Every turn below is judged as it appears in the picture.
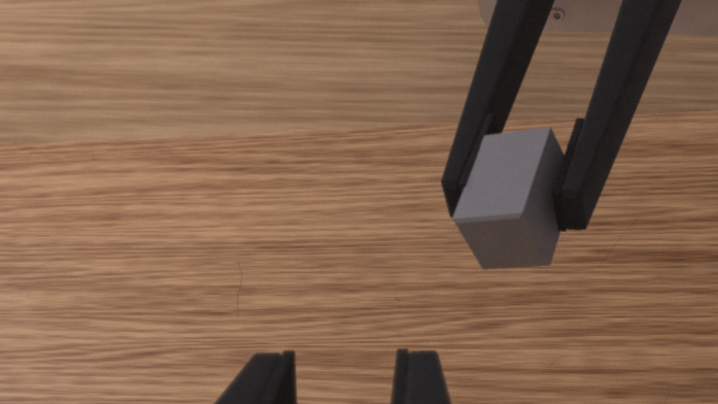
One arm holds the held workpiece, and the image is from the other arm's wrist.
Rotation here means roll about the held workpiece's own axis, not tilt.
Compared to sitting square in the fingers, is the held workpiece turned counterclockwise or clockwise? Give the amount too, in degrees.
counterclockwise, 13.5°
